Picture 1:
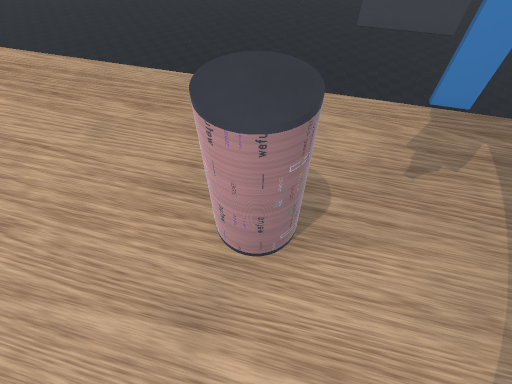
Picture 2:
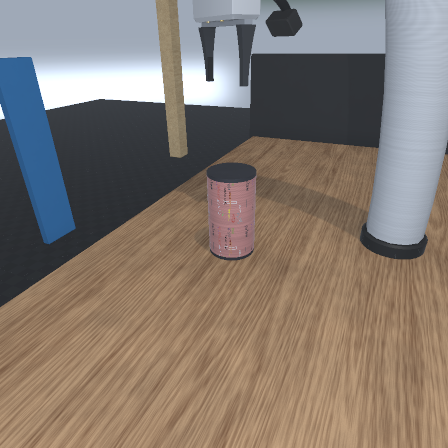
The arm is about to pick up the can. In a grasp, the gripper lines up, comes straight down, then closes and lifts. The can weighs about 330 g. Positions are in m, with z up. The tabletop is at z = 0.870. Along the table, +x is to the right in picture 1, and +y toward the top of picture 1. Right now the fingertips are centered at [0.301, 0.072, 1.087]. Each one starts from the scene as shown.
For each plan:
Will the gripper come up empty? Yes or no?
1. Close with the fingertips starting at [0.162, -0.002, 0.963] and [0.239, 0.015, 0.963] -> Yes
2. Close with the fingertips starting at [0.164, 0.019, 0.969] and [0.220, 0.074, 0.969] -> No
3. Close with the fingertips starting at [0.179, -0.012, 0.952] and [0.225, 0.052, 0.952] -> Yes
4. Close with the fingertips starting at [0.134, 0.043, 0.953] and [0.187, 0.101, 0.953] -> Yes
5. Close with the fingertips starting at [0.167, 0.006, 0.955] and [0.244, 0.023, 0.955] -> Yes
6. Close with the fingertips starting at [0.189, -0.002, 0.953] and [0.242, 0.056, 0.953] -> Yes
